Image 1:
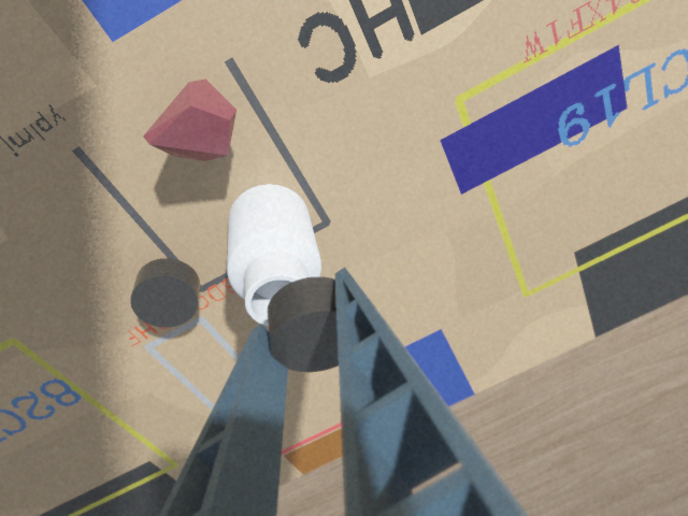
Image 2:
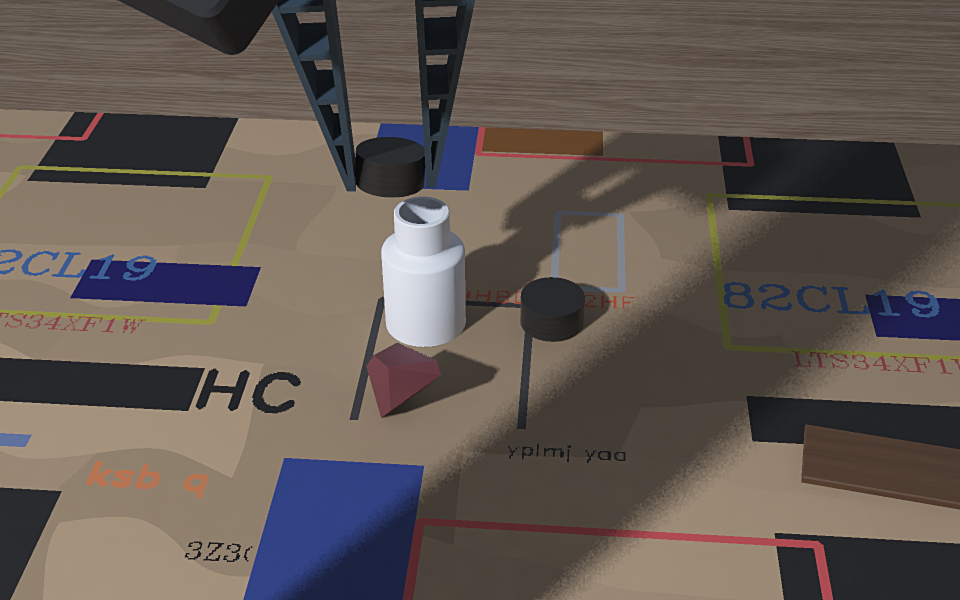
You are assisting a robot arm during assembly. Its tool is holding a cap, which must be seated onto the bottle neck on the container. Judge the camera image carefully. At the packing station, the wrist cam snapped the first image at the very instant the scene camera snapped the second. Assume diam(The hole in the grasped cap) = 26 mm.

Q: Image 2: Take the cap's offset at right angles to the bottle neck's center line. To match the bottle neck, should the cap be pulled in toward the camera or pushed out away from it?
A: Pushed out
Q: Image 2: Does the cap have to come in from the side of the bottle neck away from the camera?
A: No
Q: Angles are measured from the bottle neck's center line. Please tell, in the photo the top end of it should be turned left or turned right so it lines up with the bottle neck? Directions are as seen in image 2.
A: left
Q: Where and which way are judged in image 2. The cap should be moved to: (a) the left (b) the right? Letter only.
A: b
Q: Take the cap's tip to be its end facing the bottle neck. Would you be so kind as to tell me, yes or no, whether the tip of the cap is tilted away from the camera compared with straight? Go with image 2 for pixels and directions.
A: No
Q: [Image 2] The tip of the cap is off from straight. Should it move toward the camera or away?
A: away
